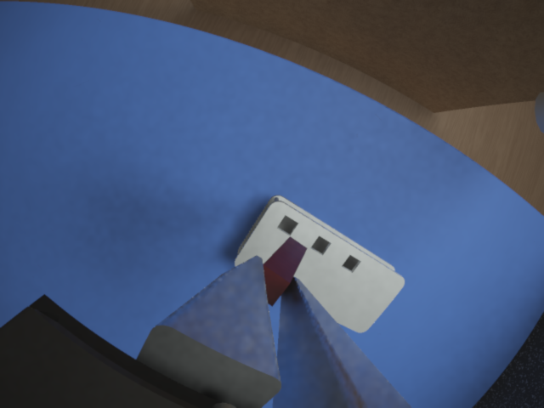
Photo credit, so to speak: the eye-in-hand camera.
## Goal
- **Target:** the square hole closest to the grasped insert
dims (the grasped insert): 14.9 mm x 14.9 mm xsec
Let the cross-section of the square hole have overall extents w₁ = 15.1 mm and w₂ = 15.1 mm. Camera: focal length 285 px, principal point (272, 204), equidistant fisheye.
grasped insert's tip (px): (292, 250)
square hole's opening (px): (287, 225)
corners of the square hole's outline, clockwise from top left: (285, 215), (298, 223), (290, 236), (276, 228)
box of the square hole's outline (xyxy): [276, 215, 298, 236]
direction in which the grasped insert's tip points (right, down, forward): [0.22, -0.06, 0.97]
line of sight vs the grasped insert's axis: 15°
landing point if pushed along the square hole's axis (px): (287, 223)
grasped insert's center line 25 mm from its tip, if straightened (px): (295, 265)
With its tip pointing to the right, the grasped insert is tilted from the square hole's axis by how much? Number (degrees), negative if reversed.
11
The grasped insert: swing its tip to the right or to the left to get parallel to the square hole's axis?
left
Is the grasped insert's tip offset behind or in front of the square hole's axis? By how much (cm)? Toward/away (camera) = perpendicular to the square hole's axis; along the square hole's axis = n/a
0.23 cm in front
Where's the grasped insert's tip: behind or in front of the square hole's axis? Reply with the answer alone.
in front
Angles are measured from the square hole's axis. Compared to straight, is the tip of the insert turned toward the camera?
No
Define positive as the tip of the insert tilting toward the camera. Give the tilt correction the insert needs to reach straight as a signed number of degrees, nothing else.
11
